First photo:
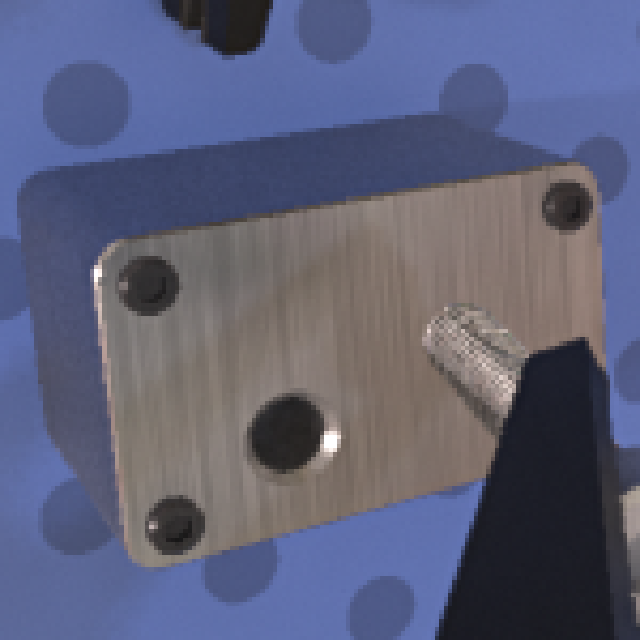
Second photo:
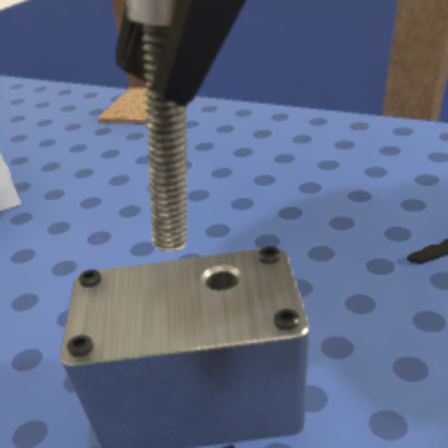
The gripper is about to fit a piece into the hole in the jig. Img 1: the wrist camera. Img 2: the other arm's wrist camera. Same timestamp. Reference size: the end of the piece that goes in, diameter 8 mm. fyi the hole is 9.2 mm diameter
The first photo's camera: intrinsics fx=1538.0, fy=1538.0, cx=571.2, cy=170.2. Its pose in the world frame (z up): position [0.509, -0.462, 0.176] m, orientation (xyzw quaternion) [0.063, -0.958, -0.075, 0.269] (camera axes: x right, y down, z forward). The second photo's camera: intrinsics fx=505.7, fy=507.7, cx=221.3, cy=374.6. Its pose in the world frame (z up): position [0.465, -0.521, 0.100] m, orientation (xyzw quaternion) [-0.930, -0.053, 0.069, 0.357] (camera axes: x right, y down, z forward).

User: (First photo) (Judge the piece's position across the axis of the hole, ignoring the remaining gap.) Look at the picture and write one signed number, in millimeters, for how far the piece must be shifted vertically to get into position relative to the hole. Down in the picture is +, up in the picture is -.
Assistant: +17.4 mm
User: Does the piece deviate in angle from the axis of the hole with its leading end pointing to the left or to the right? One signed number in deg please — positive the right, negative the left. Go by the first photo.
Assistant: +8
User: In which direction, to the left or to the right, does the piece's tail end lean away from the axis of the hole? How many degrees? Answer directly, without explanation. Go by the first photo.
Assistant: 8° left
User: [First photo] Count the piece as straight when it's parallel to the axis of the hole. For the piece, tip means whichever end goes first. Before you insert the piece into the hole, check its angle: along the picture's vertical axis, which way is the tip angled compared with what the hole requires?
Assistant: Up
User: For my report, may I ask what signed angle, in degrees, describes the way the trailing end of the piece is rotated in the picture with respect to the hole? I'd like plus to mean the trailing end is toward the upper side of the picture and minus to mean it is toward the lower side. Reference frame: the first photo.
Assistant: -3°
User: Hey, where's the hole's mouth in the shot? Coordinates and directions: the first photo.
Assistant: (292, 438)
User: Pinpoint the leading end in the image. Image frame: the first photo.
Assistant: (459, 336)
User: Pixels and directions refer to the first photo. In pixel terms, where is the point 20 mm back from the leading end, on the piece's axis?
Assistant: (525, 410)
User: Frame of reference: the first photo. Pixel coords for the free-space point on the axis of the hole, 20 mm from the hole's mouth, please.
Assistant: (359, 499)
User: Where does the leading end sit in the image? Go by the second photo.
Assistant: (169, 243)
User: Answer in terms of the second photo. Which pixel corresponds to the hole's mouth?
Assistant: (221, 277)
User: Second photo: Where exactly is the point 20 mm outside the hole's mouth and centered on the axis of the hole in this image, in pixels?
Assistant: (214, 213)
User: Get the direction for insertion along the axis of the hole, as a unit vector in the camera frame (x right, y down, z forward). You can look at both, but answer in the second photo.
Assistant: [0.09, 0.67, 0.74]
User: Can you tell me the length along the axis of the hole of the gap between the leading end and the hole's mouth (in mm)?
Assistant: 23.7
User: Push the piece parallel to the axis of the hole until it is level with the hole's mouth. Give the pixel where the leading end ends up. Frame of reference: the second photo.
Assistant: (184, 322)
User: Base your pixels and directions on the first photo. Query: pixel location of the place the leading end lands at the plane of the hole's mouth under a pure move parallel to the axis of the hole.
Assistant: (370, 282)
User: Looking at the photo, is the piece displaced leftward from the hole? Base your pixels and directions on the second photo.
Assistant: Yes
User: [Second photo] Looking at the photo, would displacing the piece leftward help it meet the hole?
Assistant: No
